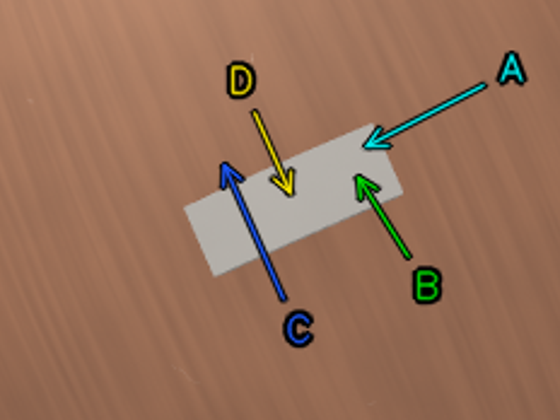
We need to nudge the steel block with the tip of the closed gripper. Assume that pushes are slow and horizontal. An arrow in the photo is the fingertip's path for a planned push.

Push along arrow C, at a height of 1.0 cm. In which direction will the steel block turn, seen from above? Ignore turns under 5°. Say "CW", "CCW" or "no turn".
CW
